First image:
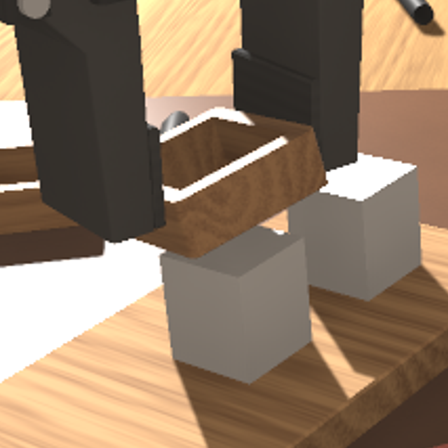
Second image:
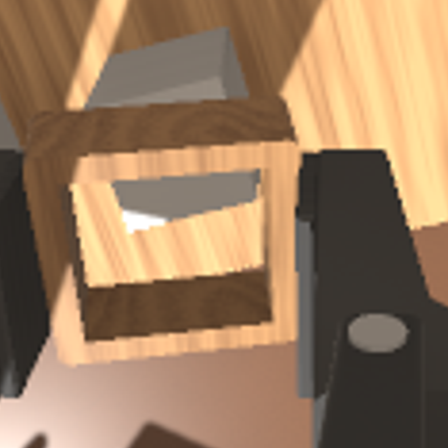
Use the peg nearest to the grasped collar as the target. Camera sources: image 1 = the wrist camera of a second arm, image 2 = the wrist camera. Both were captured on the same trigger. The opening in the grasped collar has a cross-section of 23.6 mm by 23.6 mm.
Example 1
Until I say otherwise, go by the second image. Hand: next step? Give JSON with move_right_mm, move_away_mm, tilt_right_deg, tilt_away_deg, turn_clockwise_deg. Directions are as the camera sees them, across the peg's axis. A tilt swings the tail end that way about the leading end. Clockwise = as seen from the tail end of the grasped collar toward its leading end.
{"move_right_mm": -1.1, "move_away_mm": -3.8, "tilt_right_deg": -9, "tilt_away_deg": -5, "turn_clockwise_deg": -14}

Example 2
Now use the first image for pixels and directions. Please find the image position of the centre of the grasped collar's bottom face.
(214, 206)

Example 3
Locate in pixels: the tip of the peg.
(231, 246)

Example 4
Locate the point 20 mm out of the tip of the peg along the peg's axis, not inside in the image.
(220, 142)

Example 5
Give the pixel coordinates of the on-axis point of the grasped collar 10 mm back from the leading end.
(199, 156)

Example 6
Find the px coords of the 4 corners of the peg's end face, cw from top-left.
(158, 255), (225, 216), (303, 236), (238, 277)

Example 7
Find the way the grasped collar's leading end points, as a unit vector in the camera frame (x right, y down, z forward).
[0.26, 0.87, 0.42]

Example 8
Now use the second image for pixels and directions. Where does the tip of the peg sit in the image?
(172, 157)

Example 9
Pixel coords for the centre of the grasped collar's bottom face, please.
(169, 206)

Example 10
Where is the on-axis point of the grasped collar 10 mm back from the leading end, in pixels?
(173, 254)

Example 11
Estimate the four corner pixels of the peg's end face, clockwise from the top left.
(81, 111), (219, 76), (258, 200), (129, 231)

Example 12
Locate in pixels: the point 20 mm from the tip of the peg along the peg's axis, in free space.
(154, 231)

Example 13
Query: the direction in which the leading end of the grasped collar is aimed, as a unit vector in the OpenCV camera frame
[-0.17, -0.56, 0.81]

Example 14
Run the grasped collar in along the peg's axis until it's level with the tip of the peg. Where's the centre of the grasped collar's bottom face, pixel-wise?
(174, 184)

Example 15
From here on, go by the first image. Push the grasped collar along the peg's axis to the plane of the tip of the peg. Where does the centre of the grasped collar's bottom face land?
(218, 239)
